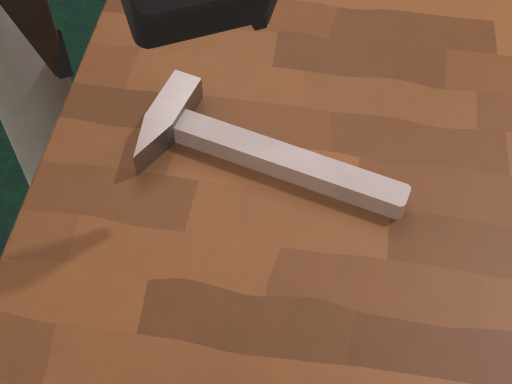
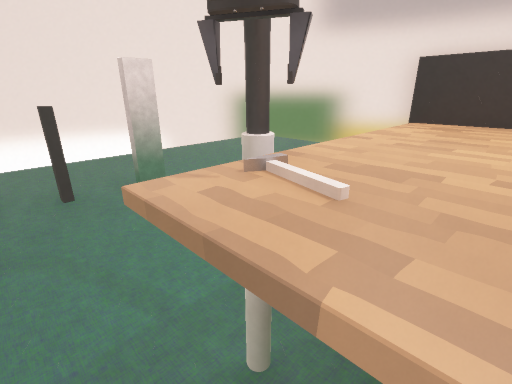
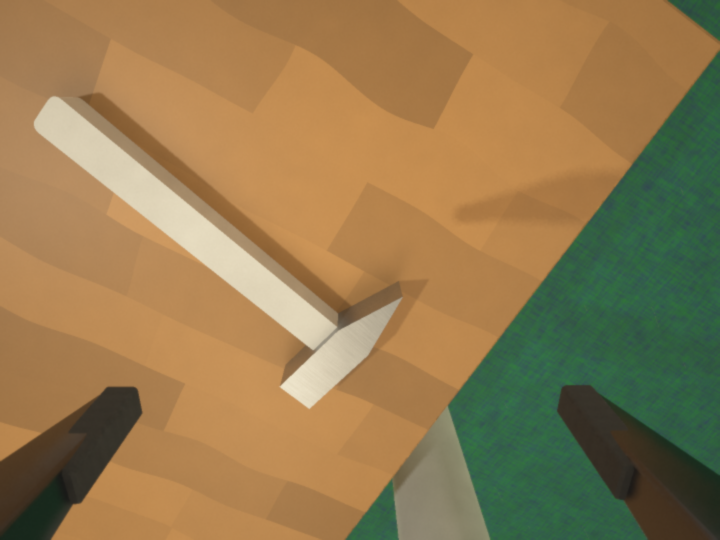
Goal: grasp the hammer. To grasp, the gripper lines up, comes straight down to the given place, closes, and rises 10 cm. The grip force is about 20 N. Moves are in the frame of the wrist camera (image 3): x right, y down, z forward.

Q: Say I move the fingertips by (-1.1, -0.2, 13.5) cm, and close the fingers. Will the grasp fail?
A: No.

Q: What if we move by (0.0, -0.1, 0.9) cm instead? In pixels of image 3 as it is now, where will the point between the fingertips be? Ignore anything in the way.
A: (352, 382)

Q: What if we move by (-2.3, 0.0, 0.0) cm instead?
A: (251, 399)

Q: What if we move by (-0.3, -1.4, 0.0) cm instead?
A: (339, 338)

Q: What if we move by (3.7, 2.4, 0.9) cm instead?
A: (501, 485)
